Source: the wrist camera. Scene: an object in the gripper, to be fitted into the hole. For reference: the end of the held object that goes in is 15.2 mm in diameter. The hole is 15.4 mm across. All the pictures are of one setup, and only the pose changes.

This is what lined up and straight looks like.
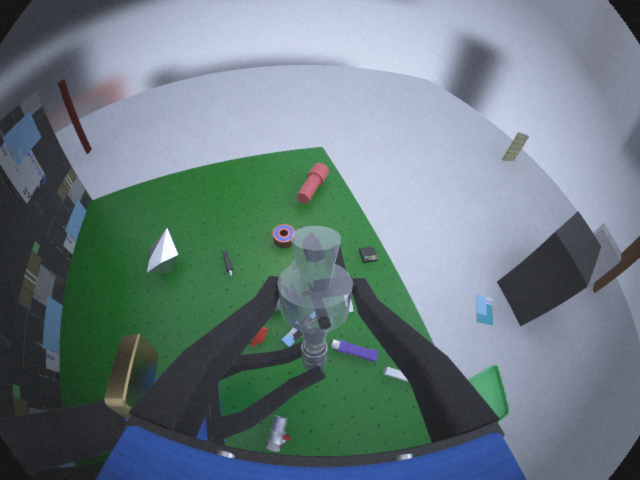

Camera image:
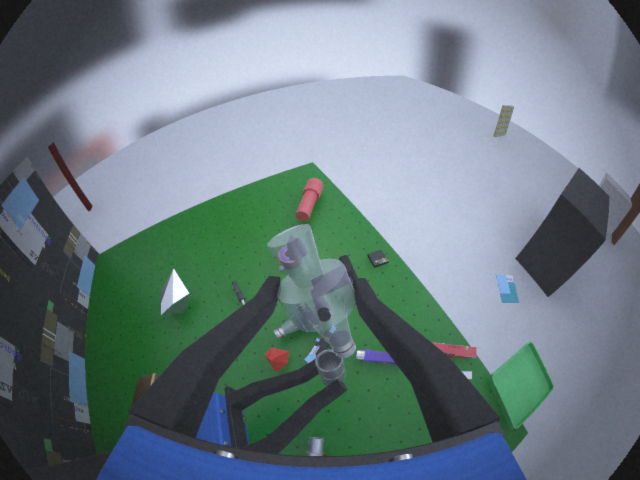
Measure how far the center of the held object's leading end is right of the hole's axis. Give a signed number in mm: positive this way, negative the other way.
12.9

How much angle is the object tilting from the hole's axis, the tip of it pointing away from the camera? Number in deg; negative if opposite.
-6

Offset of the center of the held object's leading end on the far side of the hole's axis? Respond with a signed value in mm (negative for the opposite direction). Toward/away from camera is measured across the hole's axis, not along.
3.3

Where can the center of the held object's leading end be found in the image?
(345, 350)

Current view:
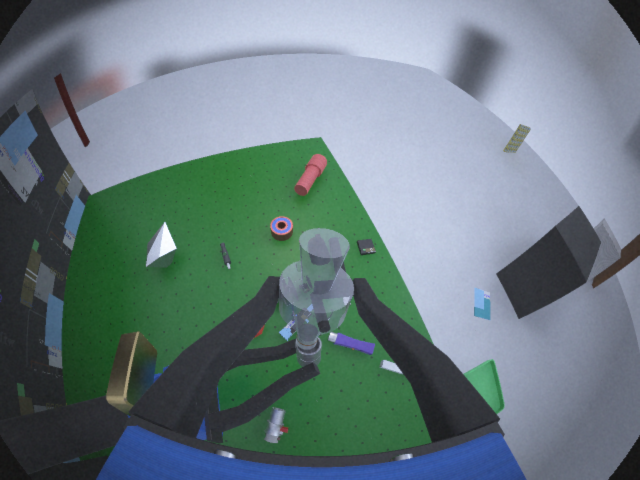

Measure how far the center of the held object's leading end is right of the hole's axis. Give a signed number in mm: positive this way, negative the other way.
-1.5

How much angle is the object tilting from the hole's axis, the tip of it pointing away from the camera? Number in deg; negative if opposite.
2

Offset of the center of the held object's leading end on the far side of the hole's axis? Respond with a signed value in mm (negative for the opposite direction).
1.3

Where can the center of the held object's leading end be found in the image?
(306, 341)

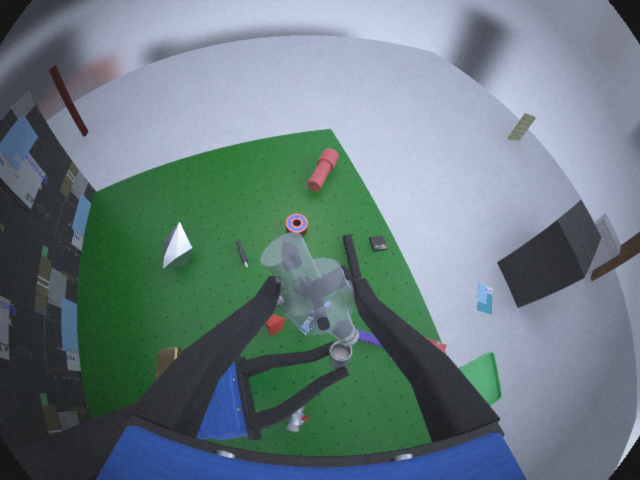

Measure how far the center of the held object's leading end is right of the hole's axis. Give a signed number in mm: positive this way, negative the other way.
3.9

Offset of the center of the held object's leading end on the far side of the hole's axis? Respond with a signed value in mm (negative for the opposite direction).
-3.2

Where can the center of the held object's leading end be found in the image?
(349, 337)

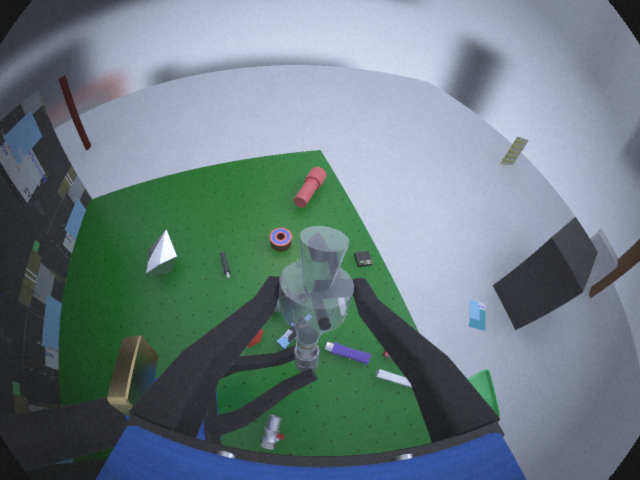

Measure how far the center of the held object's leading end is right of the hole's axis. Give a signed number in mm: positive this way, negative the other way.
-0.5

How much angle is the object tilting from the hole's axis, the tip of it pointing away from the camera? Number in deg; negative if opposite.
0

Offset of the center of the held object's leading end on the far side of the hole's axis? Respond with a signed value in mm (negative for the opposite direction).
-3.2

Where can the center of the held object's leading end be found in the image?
(306, 345)

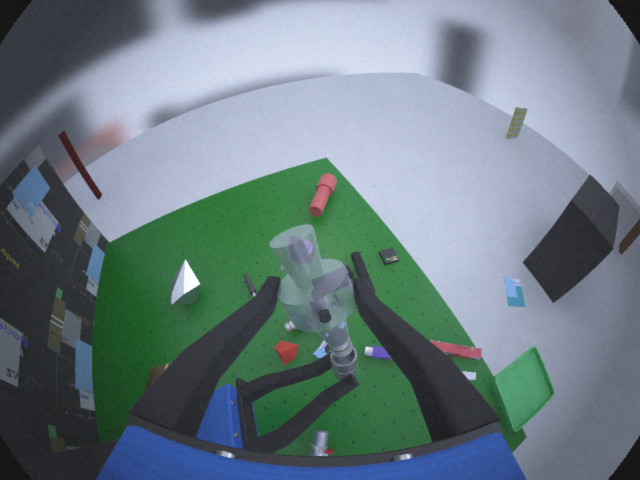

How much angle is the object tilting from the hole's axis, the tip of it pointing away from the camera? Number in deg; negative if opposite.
-4

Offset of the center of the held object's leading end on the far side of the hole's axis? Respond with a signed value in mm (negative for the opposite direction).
1.6

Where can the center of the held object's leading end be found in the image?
(342, 349)

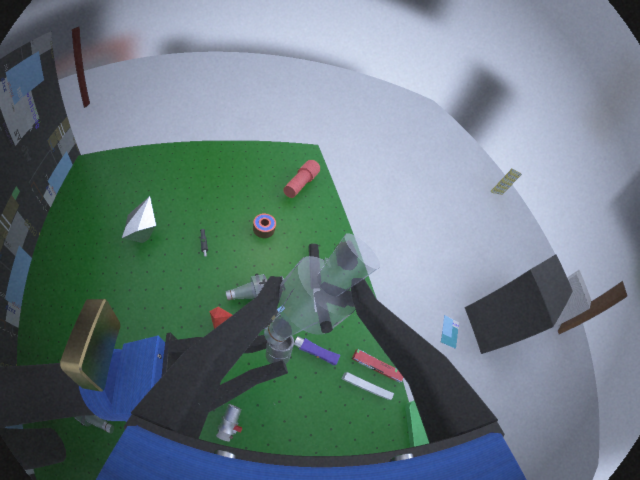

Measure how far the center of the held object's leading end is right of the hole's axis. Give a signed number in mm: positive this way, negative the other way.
-5.6

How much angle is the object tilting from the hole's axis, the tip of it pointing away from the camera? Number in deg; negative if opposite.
0

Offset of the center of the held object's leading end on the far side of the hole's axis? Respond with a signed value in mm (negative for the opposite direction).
0.2

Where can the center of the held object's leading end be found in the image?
(273, 336)

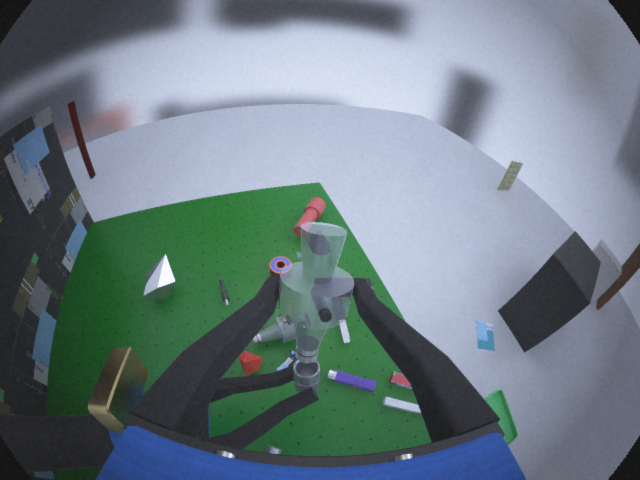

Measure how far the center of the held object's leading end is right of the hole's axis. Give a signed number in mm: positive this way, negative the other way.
0.0

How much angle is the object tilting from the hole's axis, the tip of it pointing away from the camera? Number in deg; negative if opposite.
-2

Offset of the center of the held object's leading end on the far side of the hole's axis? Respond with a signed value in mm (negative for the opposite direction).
2.1

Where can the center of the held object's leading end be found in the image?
(306, 355)
